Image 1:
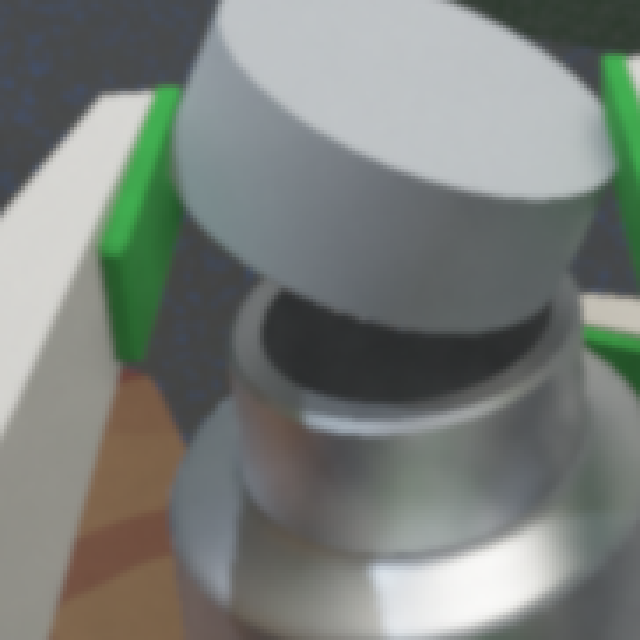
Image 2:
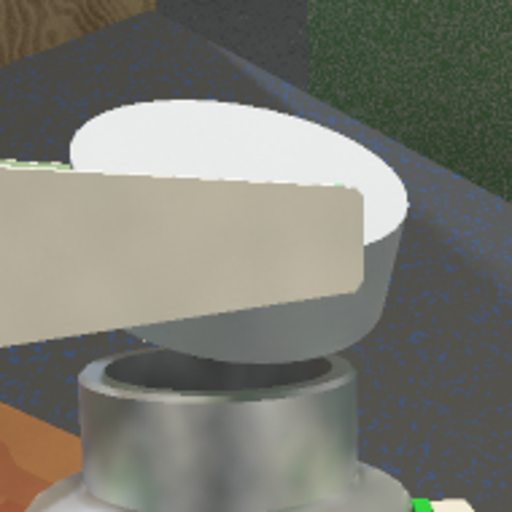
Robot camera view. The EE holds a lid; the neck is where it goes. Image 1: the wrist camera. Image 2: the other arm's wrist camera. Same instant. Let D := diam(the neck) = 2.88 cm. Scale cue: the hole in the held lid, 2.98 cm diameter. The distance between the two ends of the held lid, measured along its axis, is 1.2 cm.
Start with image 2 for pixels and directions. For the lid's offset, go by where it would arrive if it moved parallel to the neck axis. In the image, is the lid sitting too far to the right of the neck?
Yes
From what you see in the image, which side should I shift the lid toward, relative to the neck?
The left
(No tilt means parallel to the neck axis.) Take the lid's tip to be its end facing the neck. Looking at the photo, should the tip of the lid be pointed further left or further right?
It should be pointed further right.
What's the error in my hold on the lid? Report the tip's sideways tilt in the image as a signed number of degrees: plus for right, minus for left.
-8°
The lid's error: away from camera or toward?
Away from the camera.
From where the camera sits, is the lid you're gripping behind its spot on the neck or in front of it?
Behind
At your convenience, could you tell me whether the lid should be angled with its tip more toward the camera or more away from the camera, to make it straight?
Toward
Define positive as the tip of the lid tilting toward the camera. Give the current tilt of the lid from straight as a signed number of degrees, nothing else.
-24
